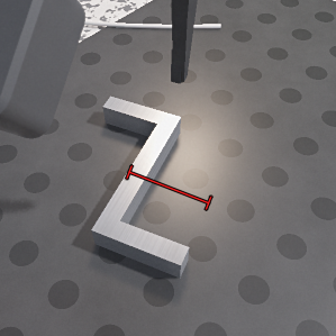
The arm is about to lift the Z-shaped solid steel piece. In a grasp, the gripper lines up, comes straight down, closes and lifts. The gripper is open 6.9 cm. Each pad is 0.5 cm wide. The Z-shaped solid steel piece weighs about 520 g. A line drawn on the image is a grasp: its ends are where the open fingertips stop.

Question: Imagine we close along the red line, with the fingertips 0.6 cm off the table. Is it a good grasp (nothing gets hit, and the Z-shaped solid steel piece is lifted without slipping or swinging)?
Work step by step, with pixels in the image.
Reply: Open fingertips: [129, 172] and [208, 203]
Way in: clear.
The fingers overlap it by 1.3 cm from their tips.
Width at the pads: 1.4 cm
Once gripped, the pads press on it head-on.
Weight: about 520 g
Center of mass: [141, 175], 0.2 cm horizontally from the middle of where it's gripped
The pads can hold that.
Answer: Yes.
